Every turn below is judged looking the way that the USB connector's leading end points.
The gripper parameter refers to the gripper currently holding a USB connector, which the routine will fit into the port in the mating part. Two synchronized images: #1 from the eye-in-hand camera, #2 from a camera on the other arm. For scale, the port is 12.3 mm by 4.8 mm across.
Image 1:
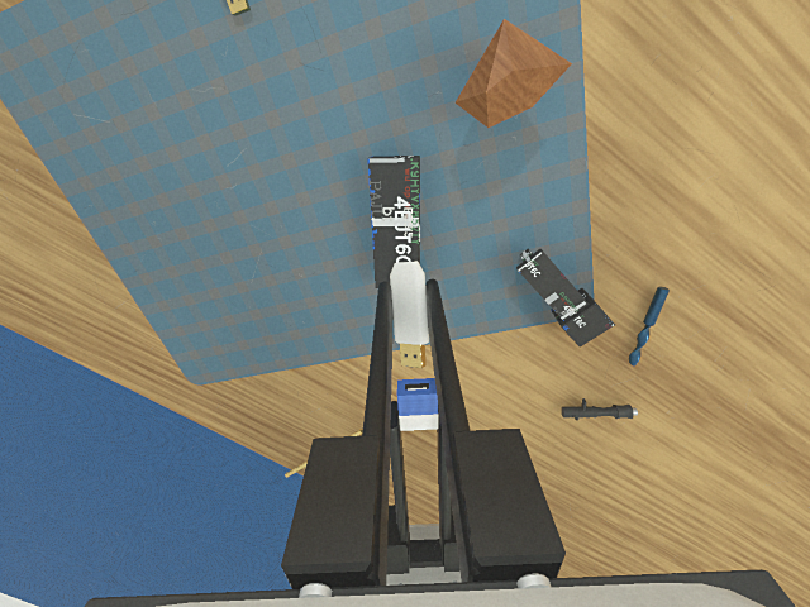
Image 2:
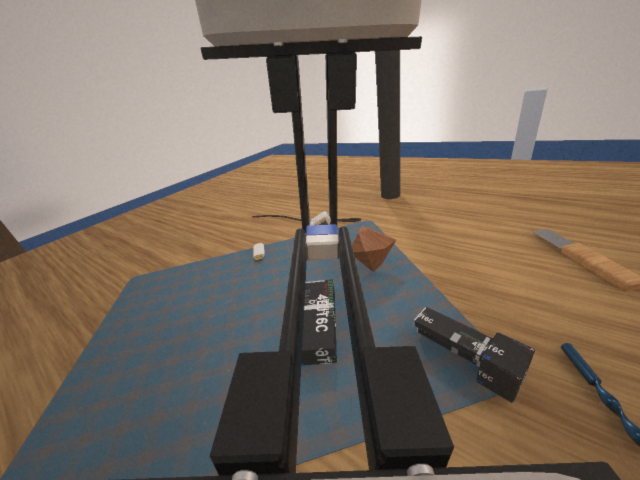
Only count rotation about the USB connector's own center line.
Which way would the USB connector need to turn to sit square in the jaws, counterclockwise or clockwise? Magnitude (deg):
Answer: counterclockwise, 31.0 degrees
